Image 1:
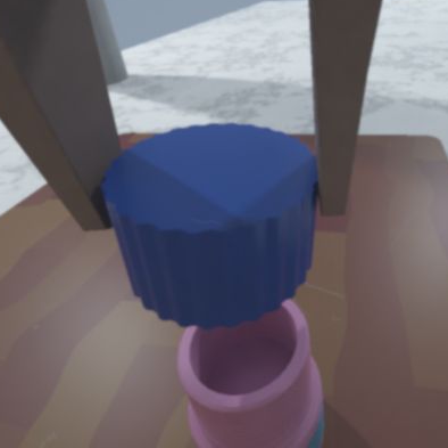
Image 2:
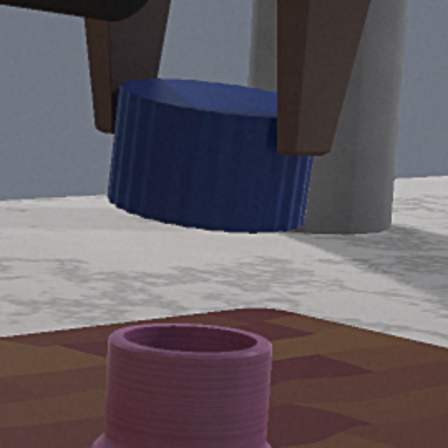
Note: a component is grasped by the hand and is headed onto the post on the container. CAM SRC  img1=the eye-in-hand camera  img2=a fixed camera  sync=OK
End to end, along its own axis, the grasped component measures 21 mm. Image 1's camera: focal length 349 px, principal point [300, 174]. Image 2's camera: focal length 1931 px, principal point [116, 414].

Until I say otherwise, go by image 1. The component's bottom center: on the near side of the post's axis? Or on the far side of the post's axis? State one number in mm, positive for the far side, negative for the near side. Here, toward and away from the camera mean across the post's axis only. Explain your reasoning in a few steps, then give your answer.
Image 1: bottom at [224, 250], post at [244, 338]
Image 2: bottom at [205, 209], post at [190, 338]
Let g be the gap along the axis, d the offset away from image 1's camera, and s the offset to the right in image 1
s ≈ 0.2 mm
In image 1 it looks 17.6 mm out along the axis: 0.59 g + 0.81 d = 17.6
In image 2 it looks 24.3 mm out along the axis: 0.98 g + 0.18 d - 0.06 s = 24.3
Solving: g = 24.0 mm, d = 4.2 mm
Answer: +4.2
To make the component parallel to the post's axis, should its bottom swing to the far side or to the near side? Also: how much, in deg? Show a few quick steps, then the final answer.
If it were straight, the component would be seen about 49° from end-on
It's seen about 47° from end-on
Its top leans 49 - 47 = 2° to the near side, so its bottom points to the far side
Answer: 2 degrees to the near side
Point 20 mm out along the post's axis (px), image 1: [230, 278]
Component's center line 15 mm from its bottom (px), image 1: [219, 191]
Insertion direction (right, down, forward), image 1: [0.06, 0.86, 0.51]
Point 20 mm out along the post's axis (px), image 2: [195, 232]
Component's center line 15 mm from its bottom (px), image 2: [216, 129]
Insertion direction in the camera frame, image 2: [-0.04, 0.97, 0.23]
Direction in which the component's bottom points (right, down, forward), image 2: [-0.11, 0.94, 0.31]
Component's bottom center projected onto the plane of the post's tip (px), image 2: [198, 334]
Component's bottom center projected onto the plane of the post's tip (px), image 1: [241, 323]
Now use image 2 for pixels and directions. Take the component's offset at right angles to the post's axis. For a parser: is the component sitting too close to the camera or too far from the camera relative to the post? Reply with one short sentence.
It is too far from the camera.
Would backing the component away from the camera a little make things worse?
Yes
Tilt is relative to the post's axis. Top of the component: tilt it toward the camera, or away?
Away
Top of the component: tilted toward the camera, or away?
Toward
